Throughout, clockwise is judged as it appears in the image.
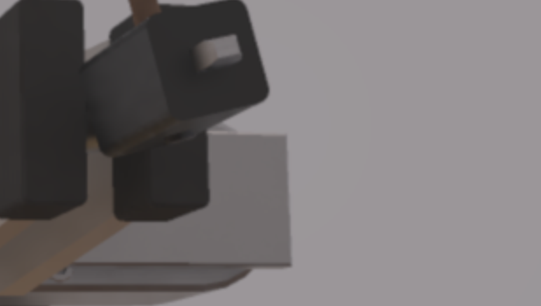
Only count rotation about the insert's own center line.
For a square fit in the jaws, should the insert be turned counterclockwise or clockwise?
Clockwise
